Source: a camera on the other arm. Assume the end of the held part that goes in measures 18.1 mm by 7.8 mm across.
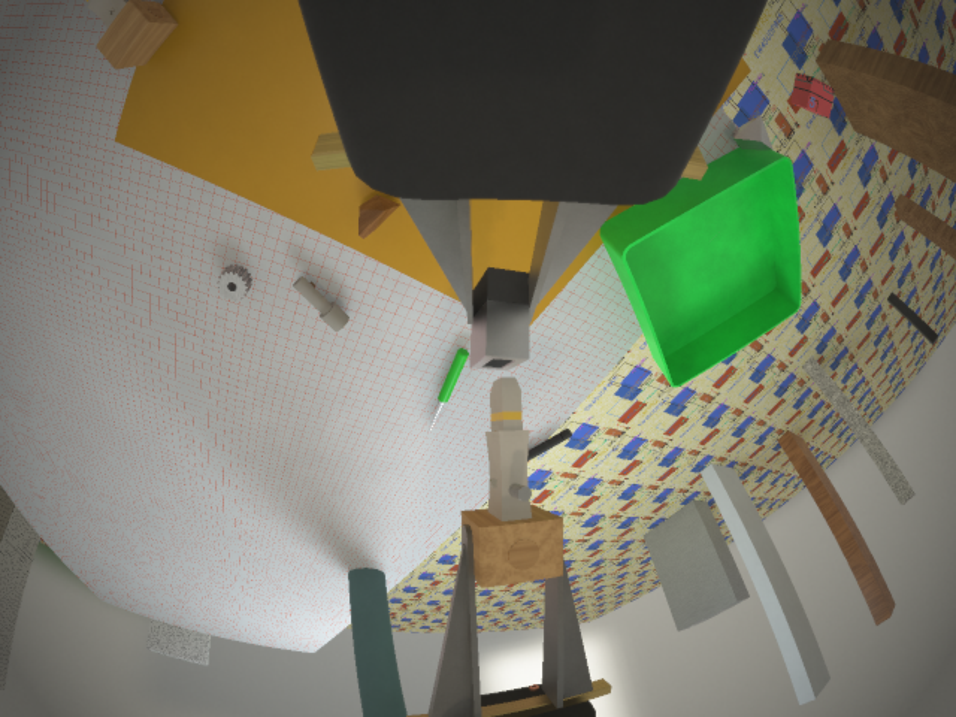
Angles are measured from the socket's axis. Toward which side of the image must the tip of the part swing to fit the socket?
Right
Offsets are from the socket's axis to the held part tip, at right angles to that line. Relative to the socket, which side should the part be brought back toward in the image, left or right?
Left
